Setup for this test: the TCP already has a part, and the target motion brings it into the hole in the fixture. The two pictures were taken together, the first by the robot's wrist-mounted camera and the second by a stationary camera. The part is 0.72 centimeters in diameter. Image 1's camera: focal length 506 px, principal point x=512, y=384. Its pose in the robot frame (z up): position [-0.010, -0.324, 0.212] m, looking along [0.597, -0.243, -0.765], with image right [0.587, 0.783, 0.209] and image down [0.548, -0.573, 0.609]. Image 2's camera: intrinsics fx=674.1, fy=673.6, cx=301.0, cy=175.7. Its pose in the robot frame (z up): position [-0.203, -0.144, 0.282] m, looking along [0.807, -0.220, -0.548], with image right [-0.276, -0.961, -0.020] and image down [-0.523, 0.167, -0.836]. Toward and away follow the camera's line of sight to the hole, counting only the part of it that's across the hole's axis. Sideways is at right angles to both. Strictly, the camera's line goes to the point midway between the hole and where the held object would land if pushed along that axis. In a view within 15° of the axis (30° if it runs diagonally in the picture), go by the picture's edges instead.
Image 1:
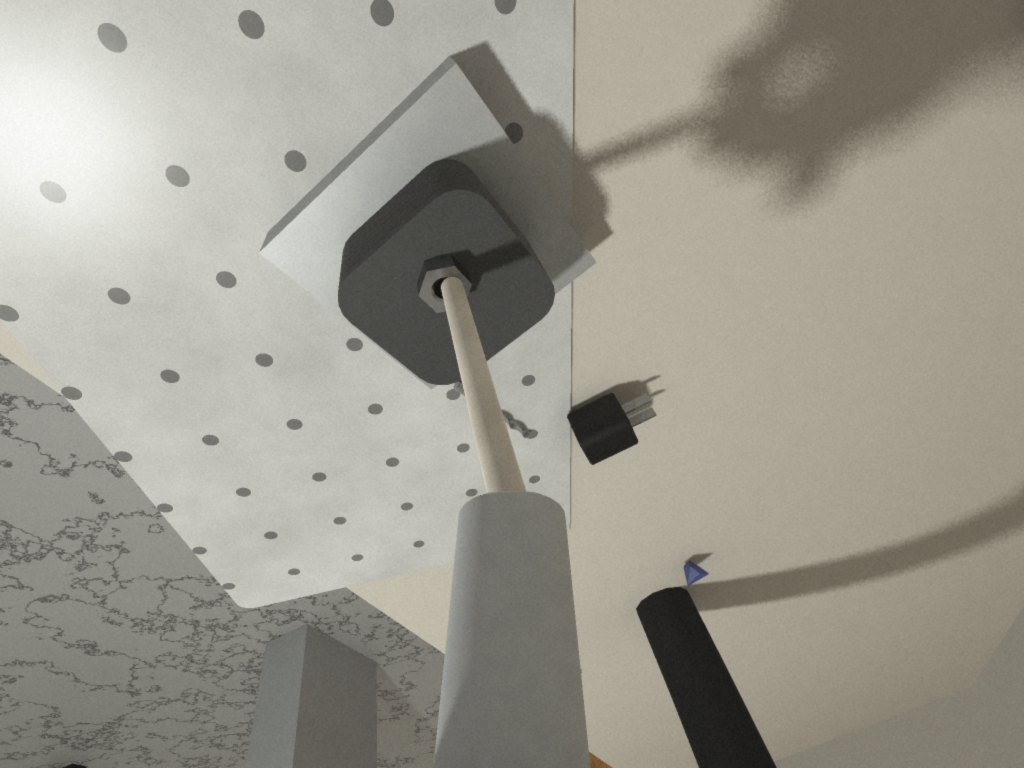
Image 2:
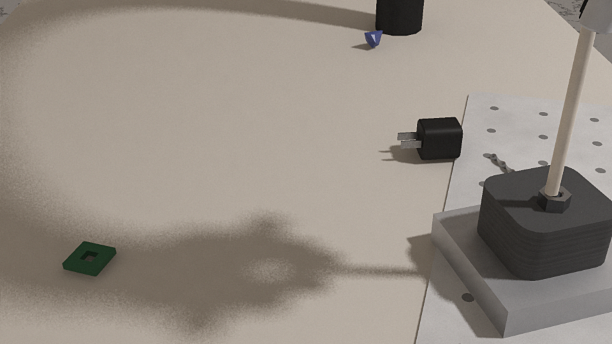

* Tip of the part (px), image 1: x=452, y=287
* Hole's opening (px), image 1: x=445, y=290
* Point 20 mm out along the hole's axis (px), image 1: x=452, y=321
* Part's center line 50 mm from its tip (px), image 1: x=475, y=373
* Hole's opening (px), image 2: x=555, y=192
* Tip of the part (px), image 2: x=551, y=192
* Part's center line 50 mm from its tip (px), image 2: x=568, y=115
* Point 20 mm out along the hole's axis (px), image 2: x=562, y=162
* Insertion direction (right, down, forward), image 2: [0.02, 0.84, 0.55]
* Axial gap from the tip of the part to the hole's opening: 0 mm
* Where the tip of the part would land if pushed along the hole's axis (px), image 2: x=551, y=192
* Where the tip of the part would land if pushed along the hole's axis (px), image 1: x=452, y=286

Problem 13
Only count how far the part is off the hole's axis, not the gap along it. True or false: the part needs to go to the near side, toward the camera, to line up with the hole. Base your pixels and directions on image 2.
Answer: False

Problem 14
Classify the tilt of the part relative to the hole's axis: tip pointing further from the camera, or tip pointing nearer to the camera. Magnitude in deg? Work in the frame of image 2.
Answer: Further, 2.4 degrees

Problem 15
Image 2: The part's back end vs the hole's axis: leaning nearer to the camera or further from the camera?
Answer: Nearer

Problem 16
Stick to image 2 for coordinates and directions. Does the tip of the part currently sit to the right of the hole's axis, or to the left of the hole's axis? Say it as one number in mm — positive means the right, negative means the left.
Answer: -2

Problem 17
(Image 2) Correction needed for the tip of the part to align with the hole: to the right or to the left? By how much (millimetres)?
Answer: Right, 2 mm
